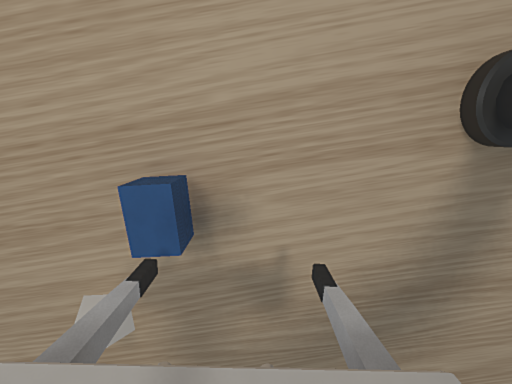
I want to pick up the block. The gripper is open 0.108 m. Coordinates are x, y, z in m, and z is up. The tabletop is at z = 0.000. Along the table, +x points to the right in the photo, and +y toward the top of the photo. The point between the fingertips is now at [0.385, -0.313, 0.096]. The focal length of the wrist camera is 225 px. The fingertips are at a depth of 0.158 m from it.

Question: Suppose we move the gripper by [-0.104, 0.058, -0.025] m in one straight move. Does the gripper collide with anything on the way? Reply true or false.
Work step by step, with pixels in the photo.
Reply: Path of the gripper's tip: [235, 268] to [96, 181]
Height above the table: 0.096 m to 0.071 m
Nothing is in the way.
Answer: false

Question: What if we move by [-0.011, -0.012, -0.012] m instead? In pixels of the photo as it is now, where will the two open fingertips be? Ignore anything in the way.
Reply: [151, 271] and [292, 275]

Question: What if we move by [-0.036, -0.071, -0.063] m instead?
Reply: [155, 293] and [258, 296]

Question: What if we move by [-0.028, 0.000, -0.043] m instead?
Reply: [146, 239] and [268, 242]

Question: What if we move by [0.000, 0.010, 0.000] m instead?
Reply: [156, 253] and [312, 257]

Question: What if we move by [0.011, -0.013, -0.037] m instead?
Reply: [190, 256] and [313, 260]

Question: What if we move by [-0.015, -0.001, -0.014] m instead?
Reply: [146, 257] and [287, 261]

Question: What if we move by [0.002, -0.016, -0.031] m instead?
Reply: [177, 262] and [304, 266]

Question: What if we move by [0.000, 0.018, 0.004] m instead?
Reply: [152, 245] and [315, 250]
